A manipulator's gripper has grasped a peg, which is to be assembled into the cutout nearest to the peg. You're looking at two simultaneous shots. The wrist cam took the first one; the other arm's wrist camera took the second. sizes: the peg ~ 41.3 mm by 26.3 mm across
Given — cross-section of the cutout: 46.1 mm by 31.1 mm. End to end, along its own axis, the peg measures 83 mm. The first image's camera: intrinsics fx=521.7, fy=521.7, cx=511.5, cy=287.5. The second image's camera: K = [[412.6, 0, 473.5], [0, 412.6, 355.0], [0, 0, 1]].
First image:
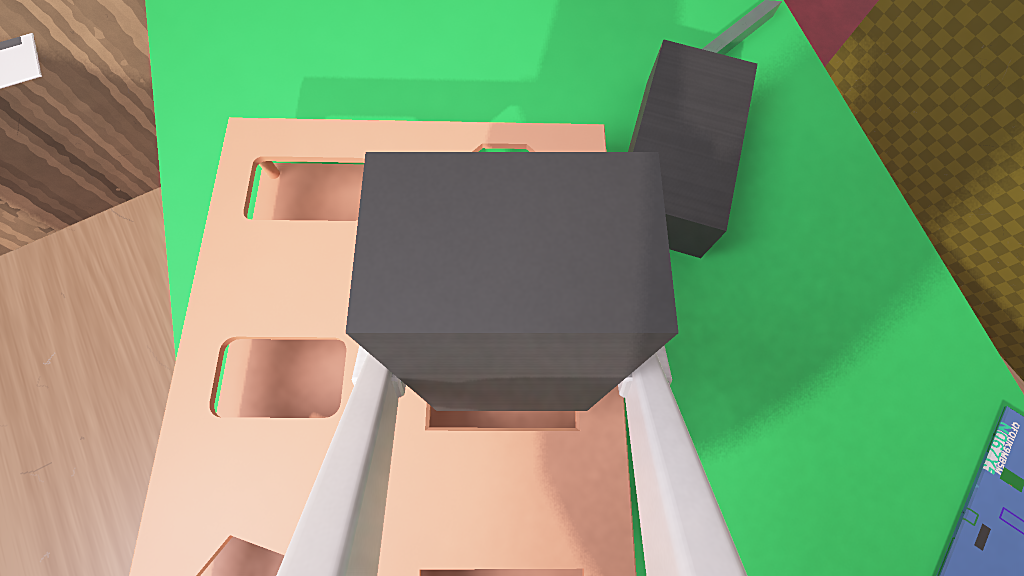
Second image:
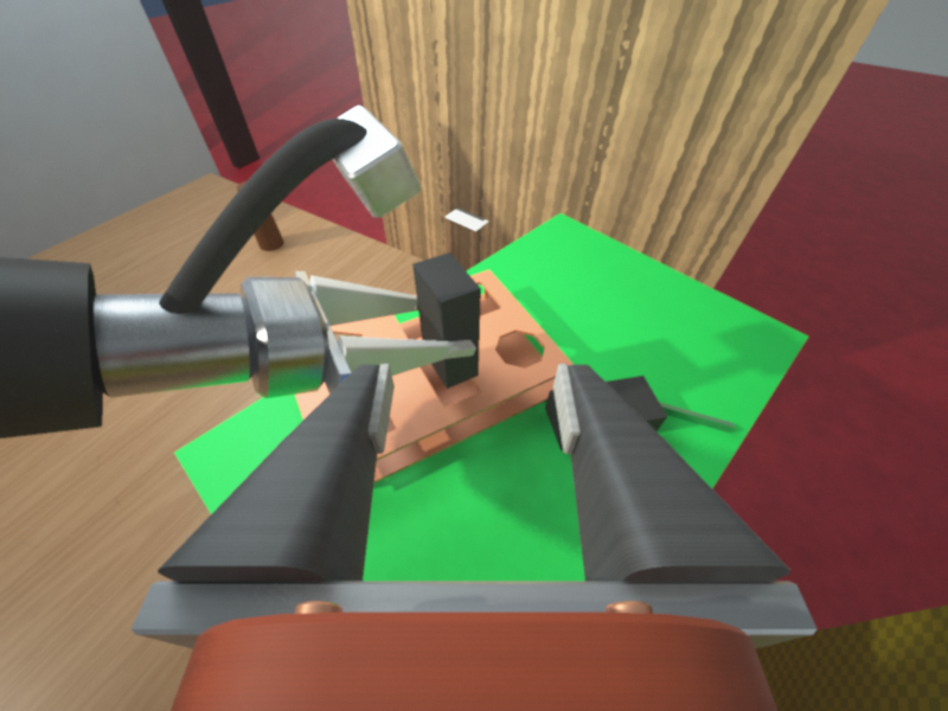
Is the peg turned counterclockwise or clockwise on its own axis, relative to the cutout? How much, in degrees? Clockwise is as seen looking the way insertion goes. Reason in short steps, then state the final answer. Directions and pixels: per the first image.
Across its tip, its midline runs from (438, 363) to (585, 363)
Matched to the cutout, that would run from (438, 363) to (585, 363)
So it's rolled about 0°
=> 0°
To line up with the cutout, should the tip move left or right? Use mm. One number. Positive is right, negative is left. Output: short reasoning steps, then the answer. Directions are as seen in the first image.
Tip at (512, 363), cutout at (503, 377)
Gap along the axis ≈ 21.1 mm
Pushed straight in, it lands at (510, 376)
Its miss has a component of 6.8 px right
Scale that way ≈ 3.12 px/mm
Offset = 6.8 / 3.12 = 2.2 mm
=> -2.2
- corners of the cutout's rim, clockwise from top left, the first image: (433, 329), (573, 330), (576, 427), (428, 427)
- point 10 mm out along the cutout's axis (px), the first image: (503, 371)
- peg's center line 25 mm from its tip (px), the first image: (512, 342)
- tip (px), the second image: (450, 363)
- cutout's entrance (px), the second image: (449, 378)
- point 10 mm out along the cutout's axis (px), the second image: (449, 370)
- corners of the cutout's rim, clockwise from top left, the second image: (419, 365), (453, 351), (480, 391), (444, 407)
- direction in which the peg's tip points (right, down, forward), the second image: [-0.01, 0.66, 0.75]
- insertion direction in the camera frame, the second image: [-0.02, 0.64, 0.77]
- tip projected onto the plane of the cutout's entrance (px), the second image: (450, 379)
